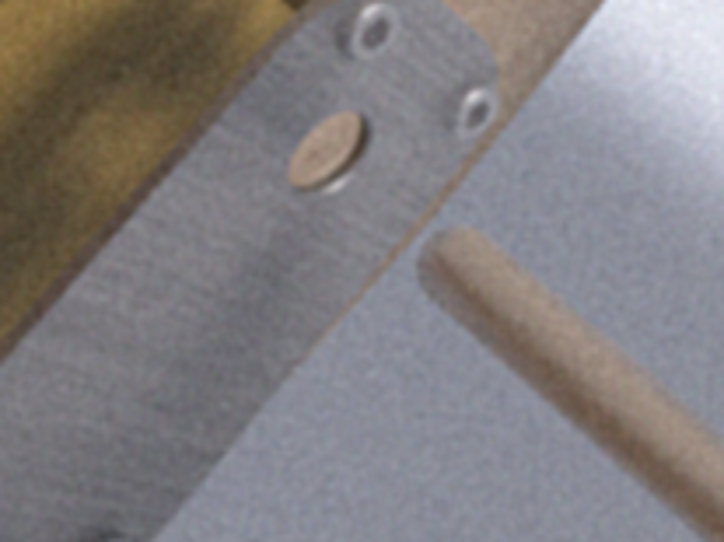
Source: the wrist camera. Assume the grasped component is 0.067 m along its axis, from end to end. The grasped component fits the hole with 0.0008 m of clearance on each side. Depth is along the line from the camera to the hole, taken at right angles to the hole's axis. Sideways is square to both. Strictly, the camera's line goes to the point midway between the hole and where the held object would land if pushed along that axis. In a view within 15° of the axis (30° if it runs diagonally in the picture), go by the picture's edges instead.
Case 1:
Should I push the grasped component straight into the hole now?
Yes. It's lined up and straight, so push it straight in.
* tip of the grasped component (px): [432, 244]
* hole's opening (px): [332, 154]
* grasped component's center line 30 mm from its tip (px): [713, 486]
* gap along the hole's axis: 13 mm
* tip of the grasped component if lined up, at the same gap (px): [434, 242]
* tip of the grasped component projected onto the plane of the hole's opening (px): [329, 155]
